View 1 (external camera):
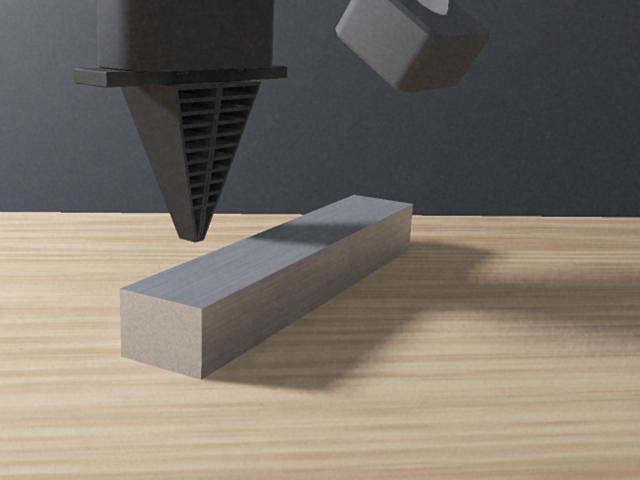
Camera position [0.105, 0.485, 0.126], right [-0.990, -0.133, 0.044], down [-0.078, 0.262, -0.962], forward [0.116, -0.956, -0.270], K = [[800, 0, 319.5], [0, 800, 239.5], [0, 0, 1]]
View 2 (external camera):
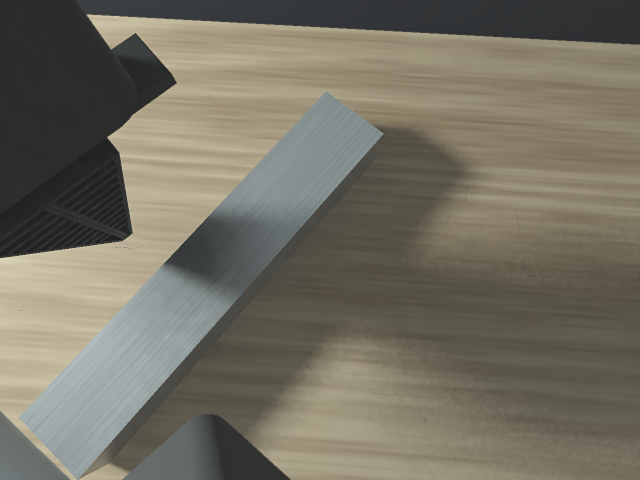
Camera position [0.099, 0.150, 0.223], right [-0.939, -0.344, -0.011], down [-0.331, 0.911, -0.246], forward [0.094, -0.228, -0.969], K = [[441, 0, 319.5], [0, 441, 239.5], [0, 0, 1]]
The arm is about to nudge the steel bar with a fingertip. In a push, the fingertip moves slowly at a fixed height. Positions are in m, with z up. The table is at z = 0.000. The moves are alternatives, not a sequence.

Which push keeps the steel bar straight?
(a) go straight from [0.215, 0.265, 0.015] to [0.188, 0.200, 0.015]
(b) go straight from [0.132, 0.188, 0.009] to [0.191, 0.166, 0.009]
(a)

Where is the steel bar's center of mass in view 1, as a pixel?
[296, 265]

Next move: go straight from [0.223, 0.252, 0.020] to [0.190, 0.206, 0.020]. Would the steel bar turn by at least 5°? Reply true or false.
false

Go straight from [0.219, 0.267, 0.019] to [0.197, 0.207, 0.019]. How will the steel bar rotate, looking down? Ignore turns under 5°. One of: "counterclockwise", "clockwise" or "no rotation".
no rotation

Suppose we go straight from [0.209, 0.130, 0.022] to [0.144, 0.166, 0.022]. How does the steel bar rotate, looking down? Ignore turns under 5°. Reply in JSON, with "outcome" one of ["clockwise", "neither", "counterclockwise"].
{"outcome": "counterclockwise"}

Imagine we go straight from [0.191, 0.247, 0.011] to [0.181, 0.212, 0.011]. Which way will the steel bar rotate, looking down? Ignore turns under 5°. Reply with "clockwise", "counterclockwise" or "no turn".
no turn

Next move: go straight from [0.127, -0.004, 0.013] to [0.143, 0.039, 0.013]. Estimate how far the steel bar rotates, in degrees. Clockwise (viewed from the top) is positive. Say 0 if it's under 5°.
0
